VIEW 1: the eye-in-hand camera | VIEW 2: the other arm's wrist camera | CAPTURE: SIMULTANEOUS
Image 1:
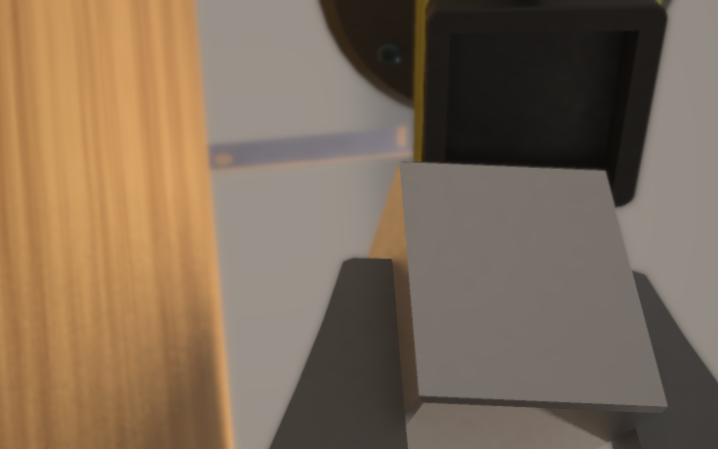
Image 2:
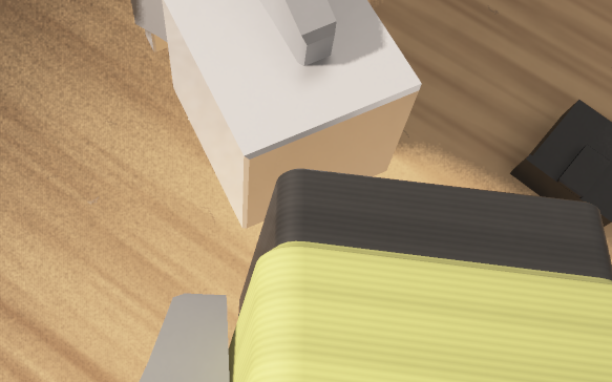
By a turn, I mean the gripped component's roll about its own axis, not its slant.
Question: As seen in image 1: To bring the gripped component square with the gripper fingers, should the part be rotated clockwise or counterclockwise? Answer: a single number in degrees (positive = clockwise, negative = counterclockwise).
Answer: 0
